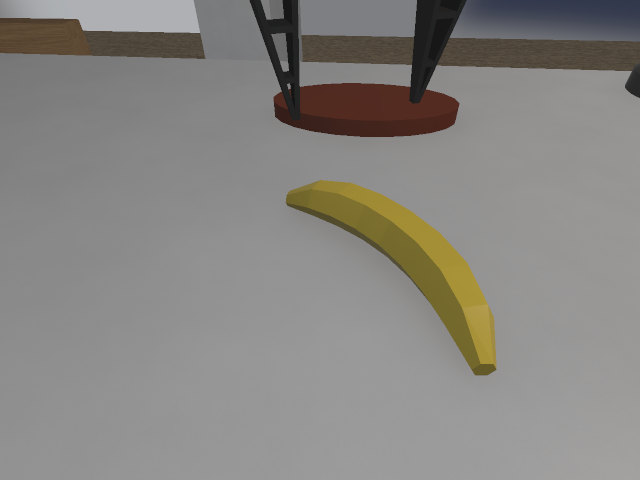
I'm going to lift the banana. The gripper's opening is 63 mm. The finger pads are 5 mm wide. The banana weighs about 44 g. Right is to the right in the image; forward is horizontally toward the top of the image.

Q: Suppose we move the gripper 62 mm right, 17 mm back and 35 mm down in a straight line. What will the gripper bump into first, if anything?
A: Nothing
